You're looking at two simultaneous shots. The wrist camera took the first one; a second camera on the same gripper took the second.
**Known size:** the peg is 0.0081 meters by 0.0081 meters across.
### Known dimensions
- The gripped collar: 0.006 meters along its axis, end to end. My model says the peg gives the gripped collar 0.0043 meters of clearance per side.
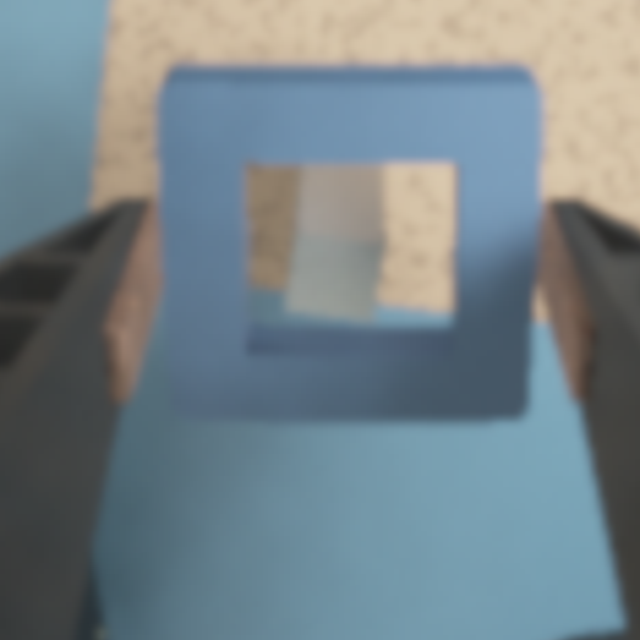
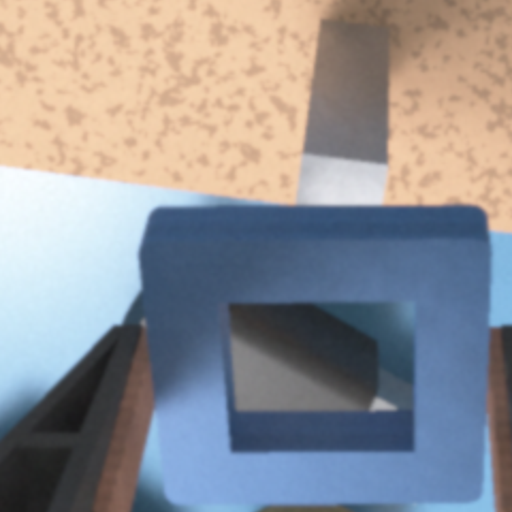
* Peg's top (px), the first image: x=335, y=277
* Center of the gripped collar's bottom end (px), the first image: x=350, y=234
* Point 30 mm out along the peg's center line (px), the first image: x=329, y=474
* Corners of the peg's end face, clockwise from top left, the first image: x=297, y=232, x=387, y=244, x=373, y=321, x=285, y=309
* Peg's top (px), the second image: x=339, y=197
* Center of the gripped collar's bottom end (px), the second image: x=322, y=339
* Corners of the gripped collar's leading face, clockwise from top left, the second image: x=146, y=203, x=488, y=202, x=479, y=460, x=174, y=462
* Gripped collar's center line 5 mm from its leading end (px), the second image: x=320, y=374
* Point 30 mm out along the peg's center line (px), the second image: x=324, y=391
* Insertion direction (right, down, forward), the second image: [-0.01, -0.44, 0.90]
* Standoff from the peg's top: 10 mm
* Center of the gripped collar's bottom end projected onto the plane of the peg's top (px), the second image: x=327, y=281
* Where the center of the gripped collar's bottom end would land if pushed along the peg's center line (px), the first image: x=351, y=185
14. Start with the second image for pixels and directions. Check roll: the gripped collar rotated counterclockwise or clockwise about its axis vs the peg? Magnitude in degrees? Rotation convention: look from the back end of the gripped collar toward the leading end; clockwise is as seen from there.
Counterclockwise, 9°
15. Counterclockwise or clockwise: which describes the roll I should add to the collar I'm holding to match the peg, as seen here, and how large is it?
Clockwise, 9°.
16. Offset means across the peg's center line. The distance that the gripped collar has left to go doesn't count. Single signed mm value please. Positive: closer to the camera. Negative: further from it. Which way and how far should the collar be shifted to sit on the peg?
9
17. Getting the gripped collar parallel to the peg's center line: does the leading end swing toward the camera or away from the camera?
Away
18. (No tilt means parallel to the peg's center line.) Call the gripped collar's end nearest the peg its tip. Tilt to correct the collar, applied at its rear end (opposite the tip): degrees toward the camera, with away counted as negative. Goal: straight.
3°
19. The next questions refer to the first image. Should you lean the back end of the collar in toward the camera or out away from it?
away
